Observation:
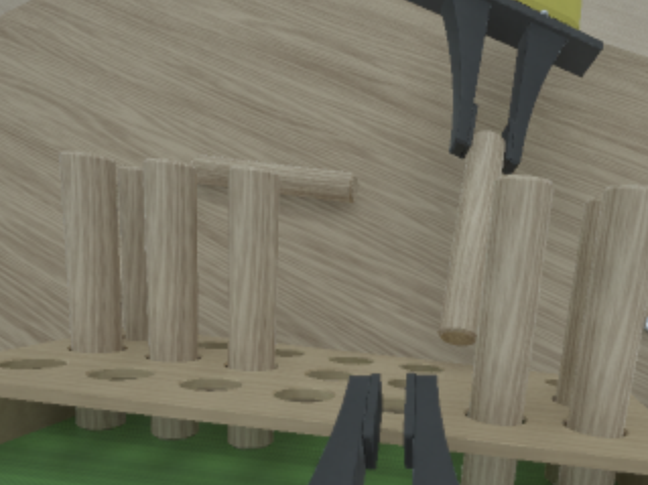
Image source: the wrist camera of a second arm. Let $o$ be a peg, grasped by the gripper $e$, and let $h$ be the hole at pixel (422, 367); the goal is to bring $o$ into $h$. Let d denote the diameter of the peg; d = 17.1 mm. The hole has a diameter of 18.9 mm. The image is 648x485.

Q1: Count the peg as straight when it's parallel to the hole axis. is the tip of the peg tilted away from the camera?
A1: no
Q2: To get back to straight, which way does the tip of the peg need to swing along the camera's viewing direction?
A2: Away from the camera
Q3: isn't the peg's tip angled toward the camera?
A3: yes
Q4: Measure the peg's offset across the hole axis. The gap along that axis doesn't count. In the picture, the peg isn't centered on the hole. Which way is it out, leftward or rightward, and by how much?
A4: Rightward, 14 mm
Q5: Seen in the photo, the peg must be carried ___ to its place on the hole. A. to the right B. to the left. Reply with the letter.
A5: B
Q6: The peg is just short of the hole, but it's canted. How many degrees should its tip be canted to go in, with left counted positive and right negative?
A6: -4°
